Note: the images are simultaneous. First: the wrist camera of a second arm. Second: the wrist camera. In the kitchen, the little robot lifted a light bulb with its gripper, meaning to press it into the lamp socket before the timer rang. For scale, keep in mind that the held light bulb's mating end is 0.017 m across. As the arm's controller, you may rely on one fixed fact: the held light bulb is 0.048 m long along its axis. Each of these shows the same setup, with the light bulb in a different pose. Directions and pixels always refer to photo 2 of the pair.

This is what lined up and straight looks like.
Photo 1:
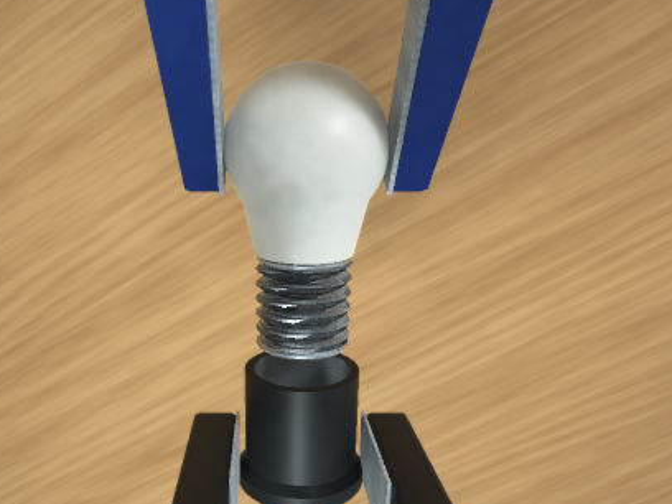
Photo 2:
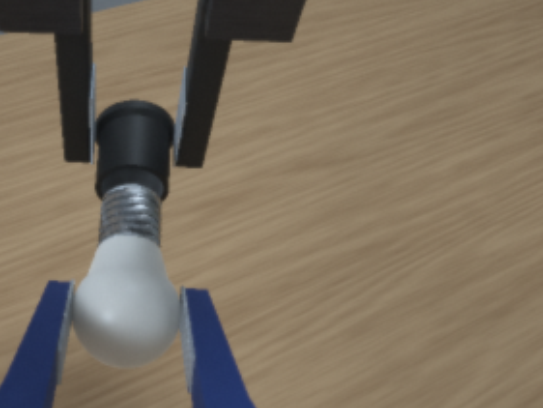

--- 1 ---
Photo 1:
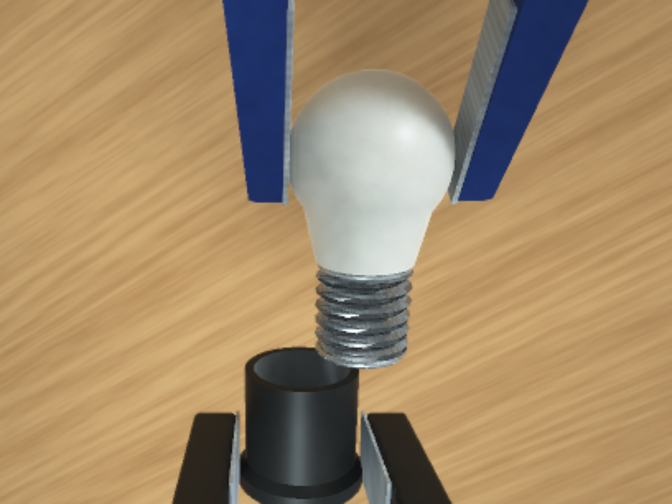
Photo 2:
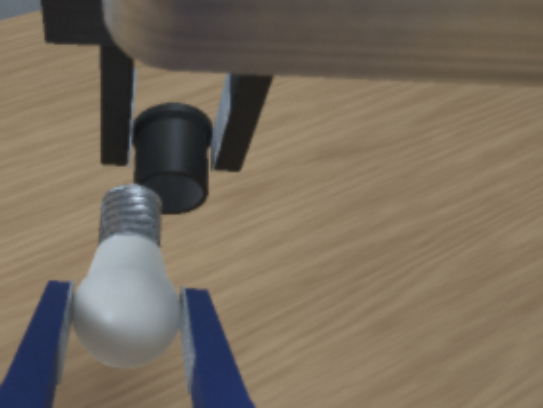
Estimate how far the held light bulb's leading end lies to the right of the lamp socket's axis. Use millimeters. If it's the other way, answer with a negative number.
-10.6
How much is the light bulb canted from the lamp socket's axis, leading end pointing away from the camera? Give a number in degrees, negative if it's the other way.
3
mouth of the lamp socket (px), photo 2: (170, 194)

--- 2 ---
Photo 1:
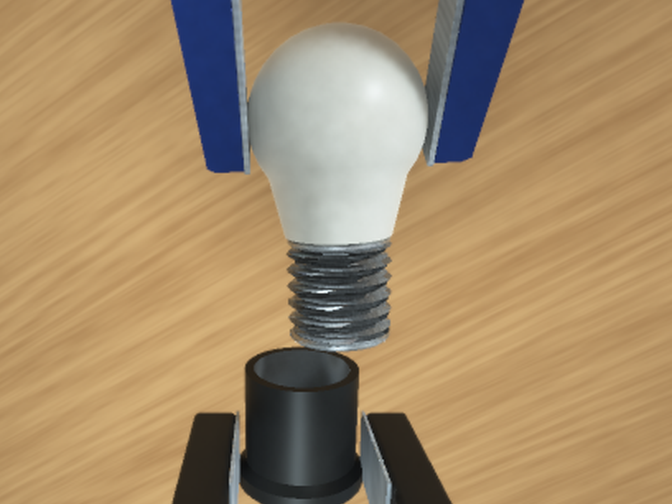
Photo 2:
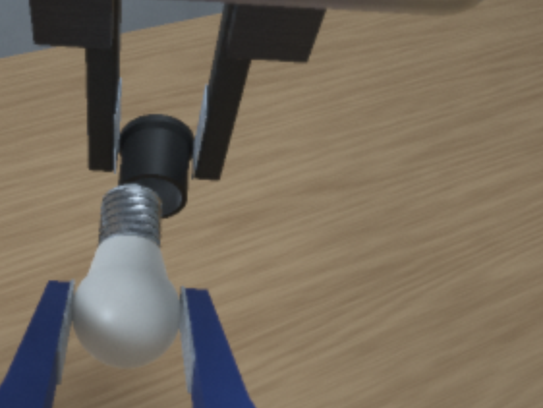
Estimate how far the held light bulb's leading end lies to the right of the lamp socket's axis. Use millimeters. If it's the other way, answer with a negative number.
-5.7
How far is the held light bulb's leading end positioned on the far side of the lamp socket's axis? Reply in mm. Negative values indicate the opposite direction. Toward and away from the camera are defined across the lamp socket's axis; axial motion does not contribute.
-8.7
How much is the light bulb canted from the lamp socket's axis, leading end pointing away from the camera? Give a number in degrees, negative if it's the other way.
-2
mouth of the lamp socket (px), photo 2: (151, 197)

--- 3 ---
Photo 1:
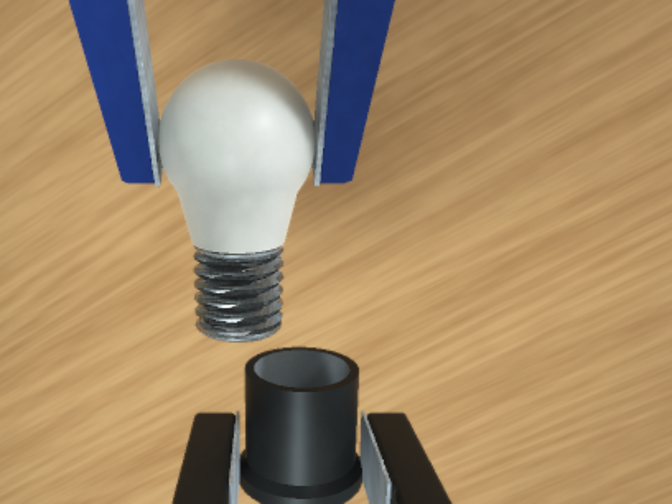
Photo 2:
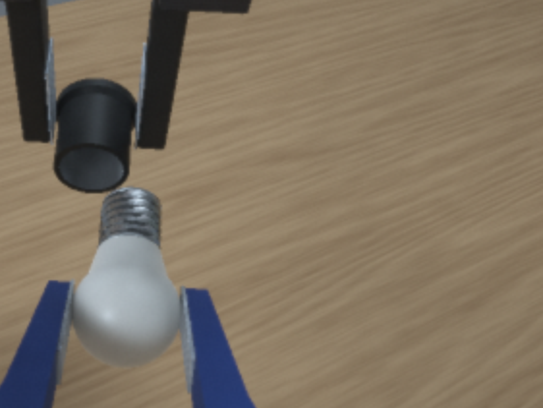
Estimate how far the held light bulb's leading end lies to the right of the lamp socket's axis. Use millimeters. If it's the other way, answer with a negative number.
11.7
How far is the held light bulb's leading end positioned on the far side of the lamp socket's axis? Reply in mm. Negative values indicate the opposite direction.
8.0
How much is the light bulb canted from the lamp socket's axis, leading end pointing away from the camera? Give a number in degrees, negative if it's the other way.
3
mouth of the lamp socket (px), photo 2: (91, 169)

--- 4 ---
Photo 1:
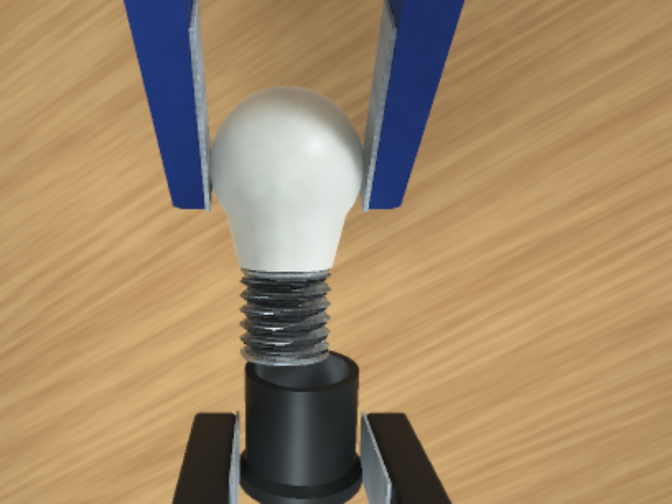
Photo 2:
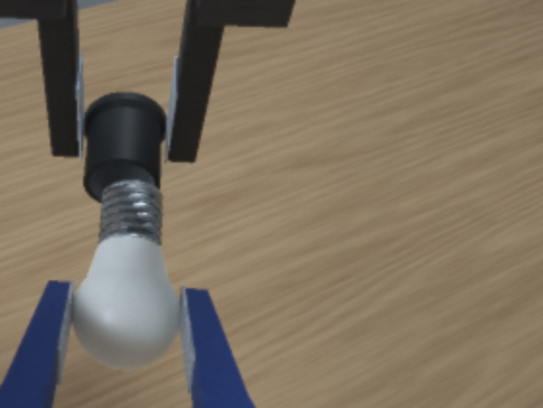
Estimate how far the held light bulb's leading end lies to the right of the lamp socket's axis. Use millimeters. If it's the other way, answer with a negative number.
3.1
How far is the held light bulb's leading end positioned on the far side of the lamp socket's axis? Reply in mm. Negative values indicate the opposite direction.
3.1
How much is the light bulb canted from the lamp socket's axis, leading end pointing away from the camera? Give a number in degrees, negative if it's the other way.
-7
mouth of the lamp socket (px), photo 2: (121, 184)
